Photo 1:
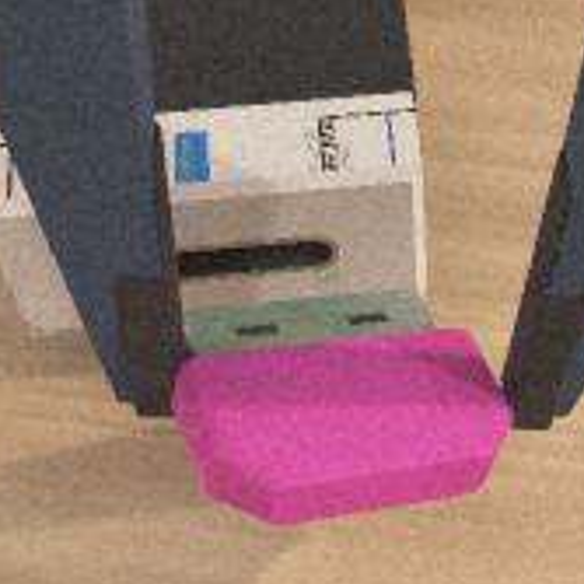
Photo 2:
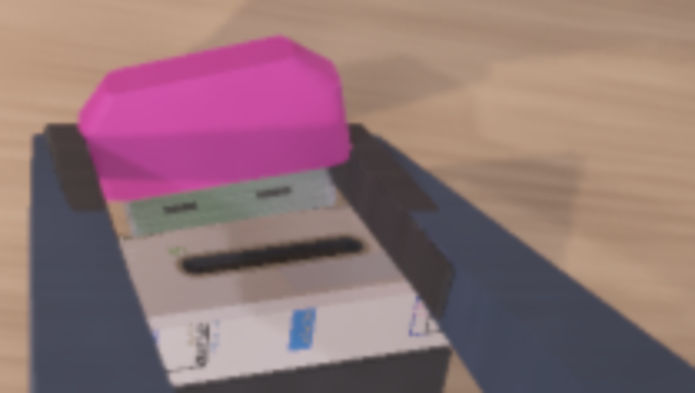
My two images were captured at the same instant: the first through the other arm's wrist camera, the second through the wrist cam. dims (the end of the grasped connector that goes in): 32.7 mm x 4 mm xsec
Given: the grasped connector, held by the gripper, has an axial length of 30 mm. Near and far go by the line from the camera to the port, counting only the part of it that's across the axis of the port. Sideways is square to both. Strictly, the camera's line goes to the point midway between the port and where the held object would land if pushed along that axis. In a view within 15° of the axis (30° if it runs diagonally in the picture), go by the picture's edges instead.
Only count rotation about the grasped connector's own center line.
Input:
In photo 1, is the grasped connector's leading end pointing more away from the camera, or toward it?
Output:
Away

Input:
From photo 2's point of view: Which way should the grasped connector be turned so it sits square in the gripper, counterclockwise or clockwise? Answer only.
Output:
Counterclockwise

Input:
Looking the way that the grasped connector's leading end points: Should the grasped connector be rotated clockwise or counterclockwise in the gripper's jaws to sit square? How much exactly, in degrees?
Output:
8° counterclockwise
